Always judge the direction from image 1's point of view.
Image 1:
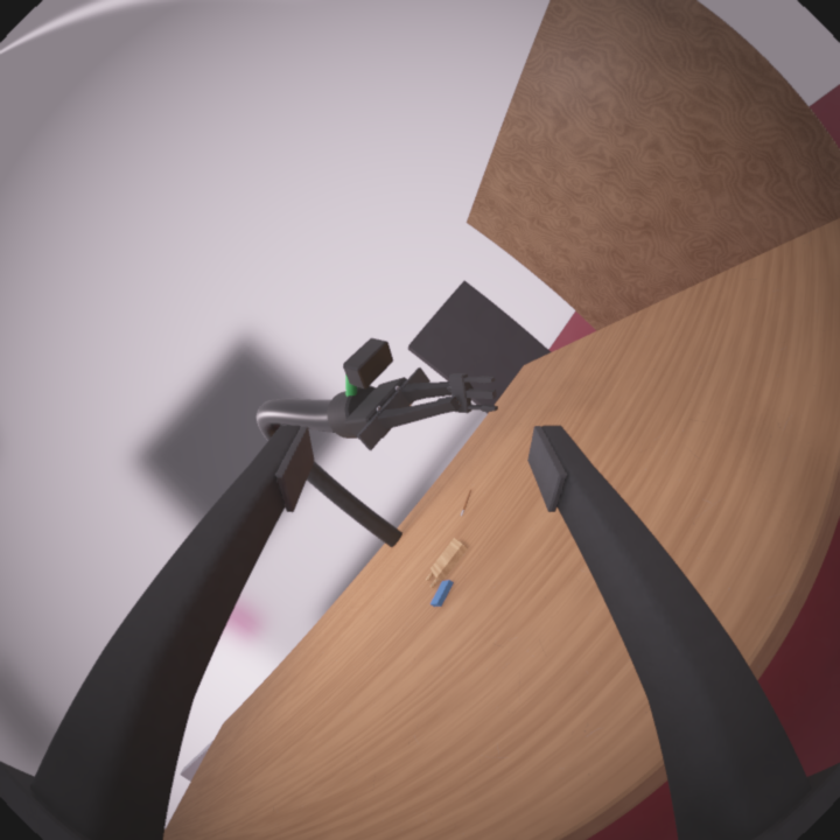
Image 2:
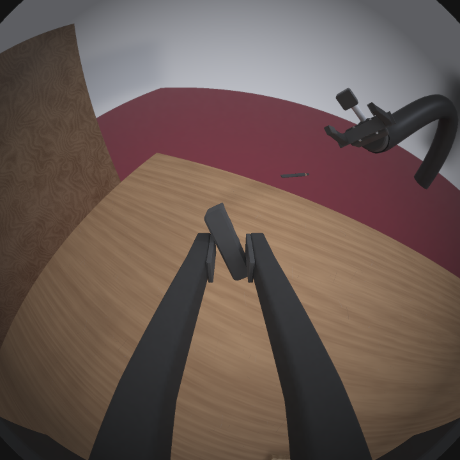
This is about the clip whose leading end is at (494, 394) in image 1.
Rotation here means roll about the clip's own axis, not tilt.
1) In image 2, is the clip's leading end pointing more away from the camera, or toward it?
Away

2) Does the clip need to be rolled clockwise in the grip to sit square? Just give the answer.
No
